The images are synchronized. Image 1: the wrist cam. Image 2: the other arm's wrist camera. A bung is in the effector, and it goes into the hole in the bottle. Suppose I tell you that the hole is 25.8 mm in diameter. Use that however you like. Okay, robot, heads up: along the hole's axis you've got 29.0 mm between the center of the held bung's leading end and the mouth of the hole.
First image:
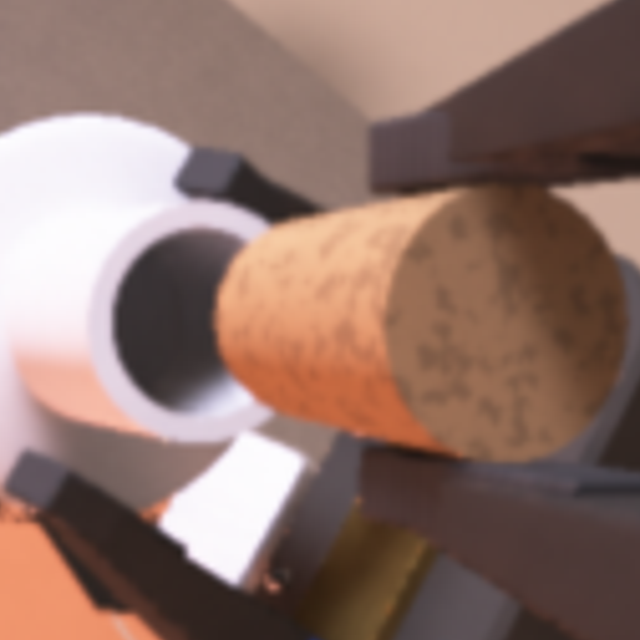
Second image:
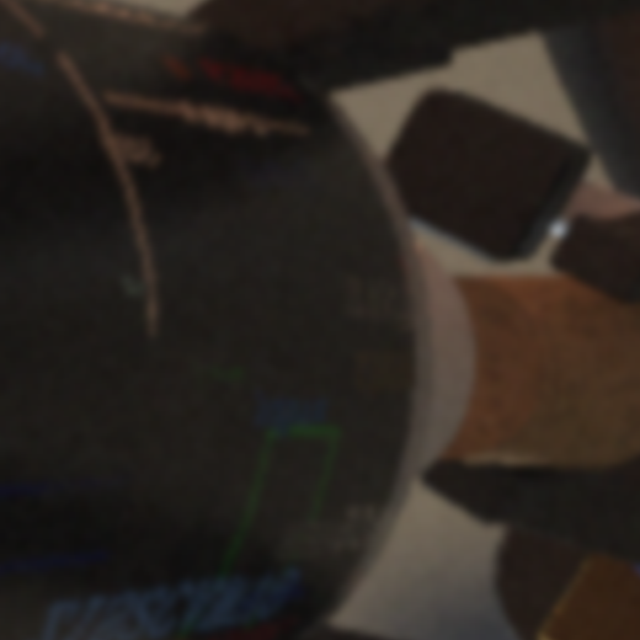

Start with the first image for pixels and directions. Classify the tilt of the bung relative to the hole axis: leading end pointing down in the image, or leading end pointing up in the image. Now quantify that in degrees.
0°
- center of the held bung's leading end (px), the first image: x=306, y=319
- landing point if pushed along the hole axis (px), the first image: x=204, y=317
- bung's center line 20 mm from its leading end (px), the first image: x=405, y=321
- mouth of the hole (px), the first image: x=201, y=322
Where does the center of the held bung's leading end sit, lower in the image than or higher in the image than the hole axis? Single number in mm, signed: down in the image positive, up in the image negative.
-0.7
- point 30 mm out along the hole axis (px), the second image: x=451, y=359
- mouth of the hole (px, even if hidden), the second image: x=326, y=359
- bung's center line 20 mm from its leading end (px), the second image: x=525, y=368
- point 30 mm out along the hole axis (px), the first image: x=307, y=325
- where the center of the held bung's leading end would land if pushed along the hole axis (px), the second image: x=326, y=366
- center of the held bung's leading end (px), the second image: x=448, y=366
